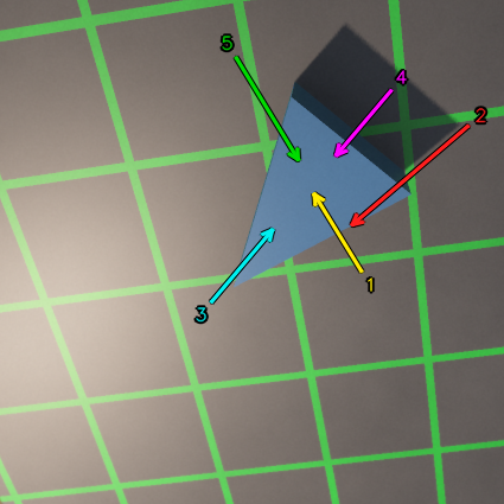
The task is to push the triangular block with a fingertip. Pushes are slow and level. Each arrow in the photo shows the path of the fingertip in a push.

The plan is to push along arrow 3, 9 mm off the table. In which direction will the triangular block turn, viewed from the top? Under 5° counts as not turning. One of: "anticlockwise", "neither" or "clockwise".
neither
